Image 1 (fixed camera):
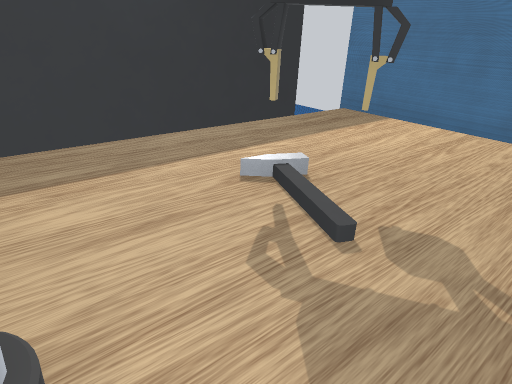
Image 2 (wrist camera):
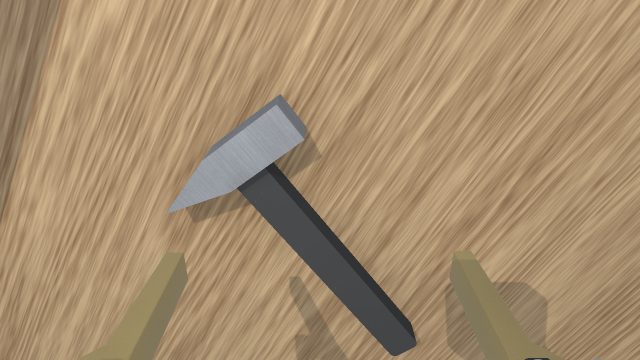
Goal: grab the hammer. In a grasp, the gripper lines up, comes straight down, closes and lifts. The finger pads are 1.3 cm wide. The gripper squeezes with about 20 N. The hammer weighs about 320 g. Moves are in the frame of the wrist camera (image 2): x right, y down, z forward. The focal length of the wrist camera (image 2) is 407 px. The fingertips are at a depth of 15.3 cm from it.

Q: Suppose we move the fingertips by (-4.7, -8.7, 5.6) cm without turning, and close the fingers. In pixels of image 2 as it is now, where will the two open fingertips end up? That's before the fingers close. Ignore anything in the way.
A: (129, 75) and (324, 74)

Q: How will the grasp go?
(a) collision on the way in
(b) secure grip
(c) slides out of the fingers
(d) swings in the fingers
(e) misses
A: e

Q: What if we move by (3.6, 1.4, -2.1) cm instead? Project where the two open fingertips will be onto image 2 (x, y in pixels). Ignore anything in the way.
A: (274, 321) and (581, 320)

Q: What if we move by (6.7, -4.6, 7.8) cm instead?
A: (349, 156) and (525, 155)

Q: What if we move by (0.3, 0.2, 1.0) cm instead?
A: (201, 266) and (449, 264)

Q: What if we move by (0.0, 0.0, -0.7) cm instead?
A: (179, 270) and (457, 269)

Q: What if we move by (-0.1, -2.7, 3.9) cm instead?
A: (210, 190) and (422, 189)

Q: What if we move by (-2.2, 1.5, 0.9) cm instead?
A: (137, 299) and (387, 298)

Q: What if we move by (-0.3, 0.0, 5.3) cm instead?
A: (215, 244) and (412, 243)

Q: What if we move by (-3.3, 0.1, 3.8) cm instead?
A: (143, 251) and (355, 250)
